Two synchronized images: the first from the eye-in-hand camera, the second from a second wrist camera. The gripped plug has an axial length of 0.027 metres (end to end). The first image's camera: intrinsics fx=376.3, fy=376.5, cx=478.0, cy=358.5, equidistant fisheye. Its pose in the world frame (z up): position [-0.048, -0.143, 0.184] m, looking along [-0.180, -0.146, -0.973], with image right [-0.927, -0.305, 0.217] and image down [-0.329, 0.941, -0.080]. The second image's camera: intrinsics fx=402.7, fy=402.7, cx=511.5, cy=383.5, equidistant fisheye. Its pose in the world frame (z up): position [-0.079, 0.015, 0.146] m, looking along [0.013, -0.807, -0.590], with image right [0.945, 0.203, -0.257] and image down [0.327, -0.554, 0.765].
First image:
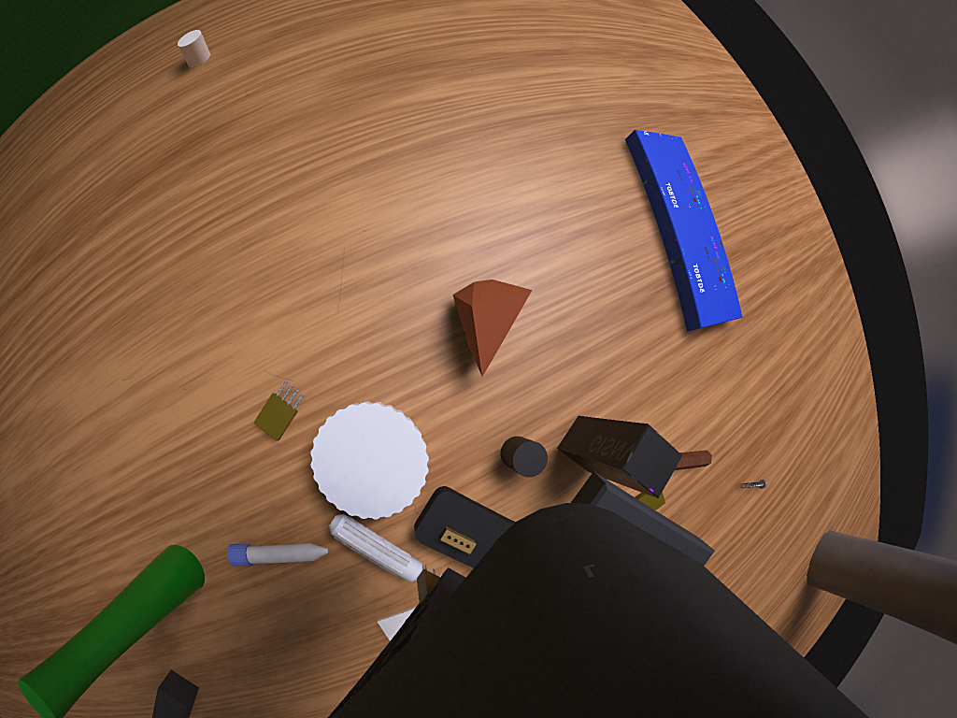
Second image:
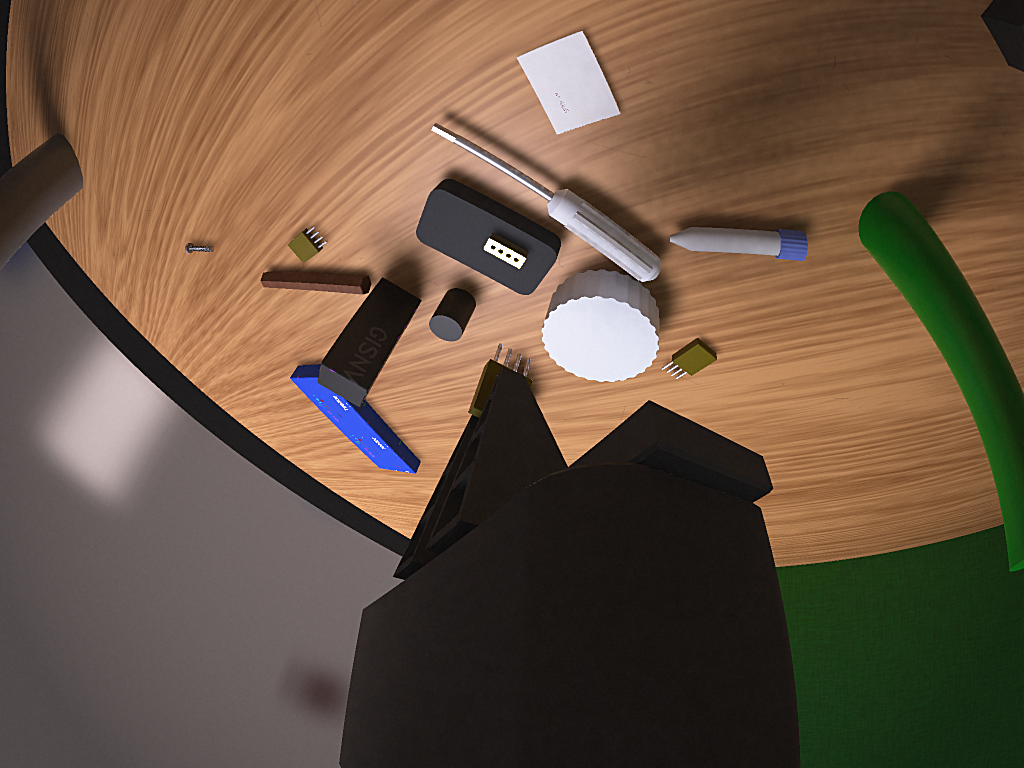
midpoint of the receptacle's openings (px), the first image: (458, 542)
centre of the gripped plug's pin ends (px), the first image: (436, 572)
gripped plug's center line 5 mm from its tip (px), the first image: (438, 578)
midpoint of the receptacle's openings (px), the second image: (504, 253)
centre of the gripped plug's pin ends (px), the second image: (515, 352)
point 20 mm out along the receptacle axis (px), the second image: (489, 283)
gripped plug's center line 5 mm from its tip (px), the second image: (511, 363)
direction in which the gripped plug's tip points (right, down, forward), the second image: [0.23, -0.79, 0.57]
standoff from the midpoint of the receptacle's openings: 45 mm
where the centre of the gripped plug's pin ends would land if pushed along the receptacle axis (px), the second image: (543, 272)
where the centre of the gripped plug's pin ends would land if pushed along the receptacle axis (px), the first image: (425, 528)

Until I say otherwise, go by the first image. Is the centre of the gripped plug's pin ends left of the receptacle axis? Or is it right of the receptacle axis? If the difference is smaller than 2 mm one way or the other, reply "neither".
left

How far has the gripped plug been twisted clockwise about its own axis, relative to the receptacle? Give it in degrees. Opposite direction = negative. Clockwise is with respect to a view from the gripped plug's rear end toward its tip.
2

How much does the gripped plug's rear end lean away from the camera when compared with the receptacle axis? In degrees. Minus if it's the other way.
-2

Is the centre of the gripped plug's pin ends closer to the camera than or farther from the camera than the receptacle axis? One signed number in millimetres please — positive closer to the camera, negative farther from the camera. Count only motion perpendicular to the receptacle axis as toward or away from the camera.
12

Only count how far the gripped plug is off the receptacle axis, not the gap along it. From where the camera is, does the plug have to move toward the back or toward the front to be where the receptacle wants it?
back

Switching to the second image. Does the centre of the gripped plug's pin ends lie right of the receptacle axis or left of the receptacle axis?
right
